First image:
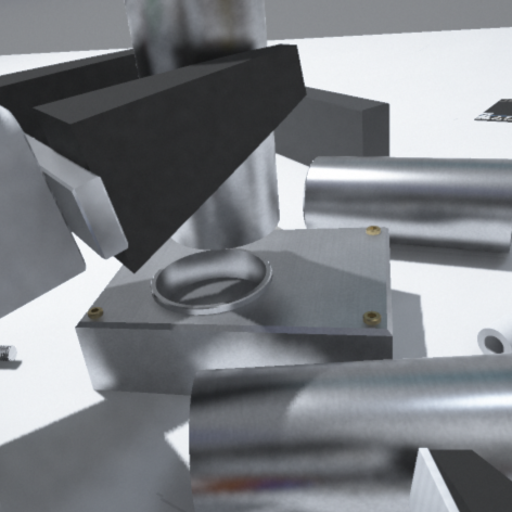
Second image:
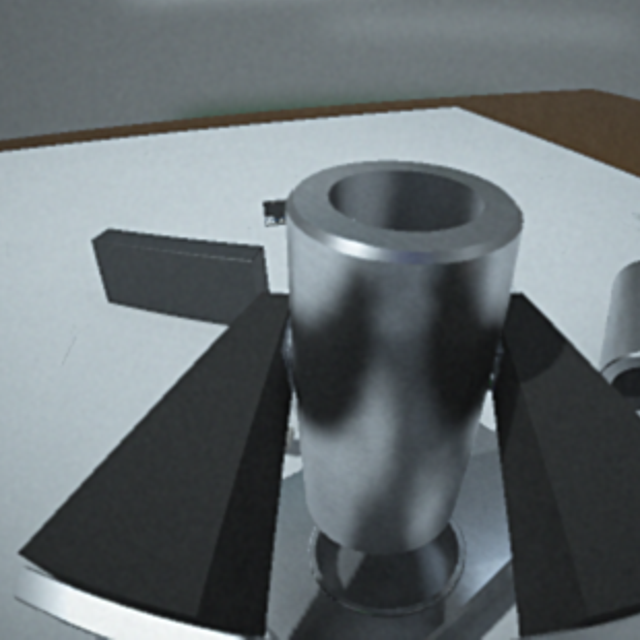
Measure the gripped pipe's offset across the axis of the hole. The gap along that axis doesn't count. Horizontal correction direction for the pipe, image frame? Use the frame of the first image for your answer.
left
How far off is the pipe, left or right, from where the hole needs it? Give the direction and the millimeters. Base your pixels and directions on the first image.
7.0 mm right
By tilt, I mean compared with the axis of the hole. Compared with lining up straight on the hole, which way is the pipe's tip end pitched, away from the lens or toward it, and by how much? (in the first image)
Away from the lens, 4°
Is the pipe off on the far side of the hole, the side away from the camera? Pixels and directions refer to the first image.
Yes
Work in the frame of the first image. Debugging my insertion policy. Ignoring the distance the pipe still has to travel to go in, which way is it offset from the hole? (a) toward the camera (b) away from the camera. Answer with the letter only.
b
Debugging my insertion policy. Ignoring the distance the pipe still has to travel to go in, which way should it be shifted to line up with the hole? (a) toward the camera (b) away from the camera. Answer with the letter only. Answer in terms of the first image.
a
